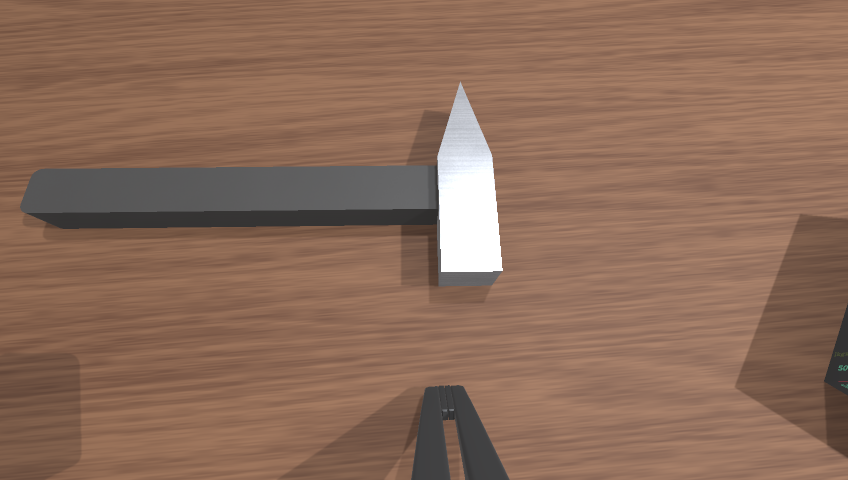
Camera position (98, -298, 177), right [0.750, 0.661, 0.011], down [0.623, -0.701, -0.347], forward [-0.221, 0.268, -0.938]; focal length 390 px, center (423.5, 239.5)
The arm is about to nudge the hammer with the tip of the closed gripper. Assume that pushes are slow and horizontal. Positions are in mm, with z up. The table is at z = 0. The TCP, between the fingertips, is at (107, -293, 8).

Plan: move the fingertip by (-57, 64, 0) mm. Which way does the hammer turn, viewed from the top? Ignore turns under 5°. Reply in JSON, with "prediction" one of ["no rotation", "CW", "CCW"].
{"prediction": "no rotation"}

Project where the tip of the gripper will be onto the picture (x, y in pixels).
(440, 197)

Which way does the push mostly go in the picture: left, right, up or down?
up

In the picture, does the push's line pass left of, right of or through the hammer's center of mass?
Through it

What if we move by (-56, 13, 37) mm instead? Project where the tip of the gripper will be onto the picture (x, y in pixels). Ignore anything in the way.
(353, 250)

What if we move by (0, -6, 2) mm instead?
(434, 402)

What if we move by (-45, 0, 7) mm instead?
(361, 312)
